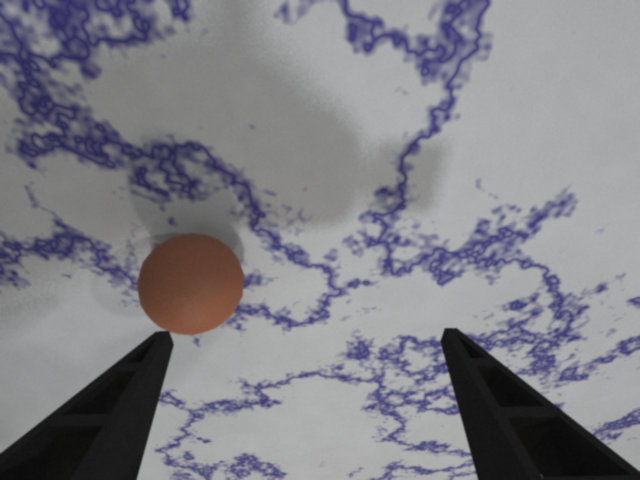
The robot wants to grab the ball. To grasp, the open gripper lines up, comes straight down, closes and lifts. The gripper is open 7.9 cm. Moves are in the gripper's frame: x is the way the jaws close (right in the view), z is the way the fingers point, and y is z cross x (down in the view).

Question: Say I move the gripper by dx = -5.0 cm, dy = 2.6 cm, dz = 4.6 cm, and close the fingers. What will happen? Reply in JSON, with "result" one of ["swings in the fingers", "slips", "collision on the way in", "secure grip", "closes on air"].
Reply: {"result": "secure grip"}

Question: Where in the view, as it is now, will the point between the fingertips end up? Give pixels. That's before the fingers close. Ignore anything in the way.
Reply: (193, 291)

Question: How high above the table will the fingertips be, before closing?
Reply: 2.2 cm

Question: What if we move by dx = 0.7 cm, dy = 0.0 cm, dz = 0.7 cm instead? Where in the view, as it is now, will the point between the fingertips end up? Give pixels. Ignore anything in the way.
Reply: (332, 318)

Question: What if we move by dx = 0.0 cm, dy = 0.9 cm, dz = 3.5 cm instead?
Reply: (308, 279)

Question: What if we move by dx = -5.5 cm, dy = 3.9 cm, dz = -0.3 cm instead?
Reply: (150, 418)

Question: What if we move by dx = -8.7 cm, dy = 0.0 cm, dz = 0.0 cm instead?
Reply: (0, 339)

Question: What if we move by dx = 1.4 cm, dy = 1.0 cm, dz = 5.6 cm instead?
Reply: (339, 247)

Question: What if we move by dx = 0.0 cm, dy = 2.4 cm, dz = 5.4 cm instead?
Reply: (308, 275)

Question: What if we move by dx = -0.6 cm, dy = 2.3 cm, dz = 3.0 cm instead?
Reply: (292, 312)
